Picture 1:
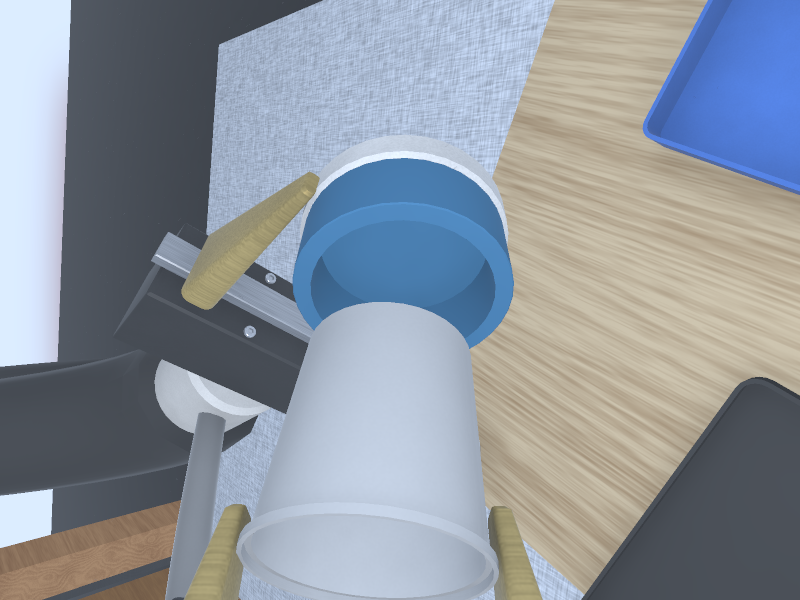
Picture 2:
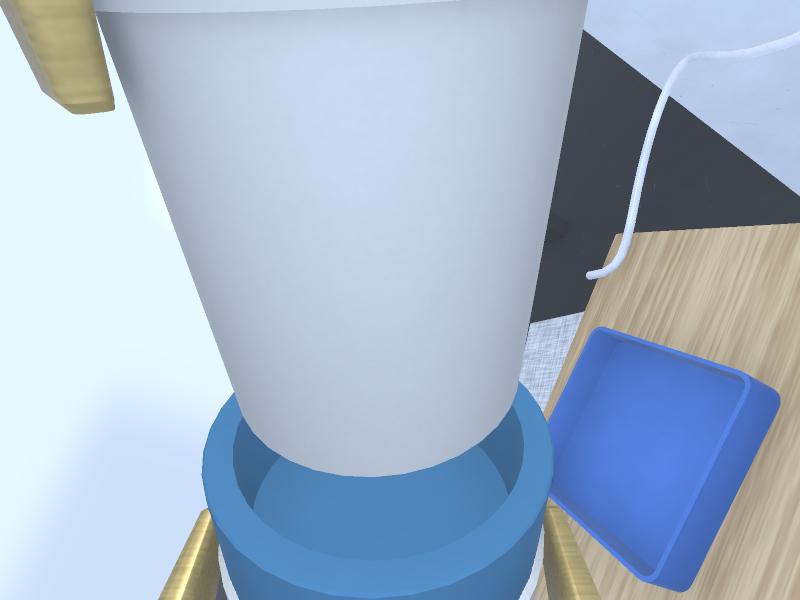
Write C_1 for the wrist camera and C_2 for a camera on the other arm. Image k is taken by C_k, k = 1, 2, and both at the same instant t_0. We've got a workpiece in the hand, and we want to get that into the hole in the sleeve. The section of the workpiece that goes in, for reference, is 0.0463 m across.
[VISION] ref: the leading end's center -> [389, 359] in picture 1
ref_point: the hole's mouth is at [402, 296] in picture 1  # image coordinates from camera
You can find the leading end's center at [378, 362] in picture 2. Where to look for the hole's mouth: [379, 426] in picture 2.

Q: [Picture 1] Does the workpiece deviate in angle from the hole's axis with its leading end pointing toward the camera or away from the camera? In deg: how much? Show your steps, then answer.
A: Leading end at [389, 359]
50 mm back along its center line: [370, 537]
If it were straight, that would be at [381, 537]
The difference has a component of 1.0 px away from the camera
At about 1.86 px/mm, that's 1.0 / 1.86 = 0.5 mm
Its tail end leans asin(0.5 / 50) = 1° that way, so its leading end points toward the camera
So: 1 degree toward

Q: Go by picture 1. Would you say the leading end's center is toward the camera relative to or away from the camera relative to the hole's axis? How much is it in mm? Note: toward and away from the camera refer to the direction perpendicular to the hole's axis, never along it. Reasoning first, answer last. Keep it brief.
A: Picture 1: leading end at [389, 359], hole at [402, 296]
Picture 2: leading end at [378, 362], hole at [379, 426]
Let g be the gap along the axis, d the offset away from picture 1's camera, and s the offset to the right in picture 1
s ≈ -3.4 mm
In picture 1 it looks 18.2 mm out along the axis: 0.69 g + 0.73 d + 0.01 s = 18.2
In picture 2 it looks 10.5 mm out along the axis: 0.71 g - 0.58 d + 0.41 s = 10.5
Solving: g = 21.0 mm, d = 5.2 mm
So: 5.2 mm away
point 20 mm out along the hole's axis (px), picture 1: [401, 345]
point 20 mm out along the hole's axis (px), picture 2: [376, 345]
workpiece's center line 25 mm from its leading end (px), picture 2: [367, 227]
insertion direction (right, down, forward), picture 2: [0.01, 0.85, 0.52]
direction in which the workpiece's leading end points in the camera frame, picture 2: [0.04, 0.83, 0.56]
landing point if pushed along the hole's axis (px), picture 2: [381, 450]
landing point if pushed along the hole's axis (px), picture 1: [391, 307]
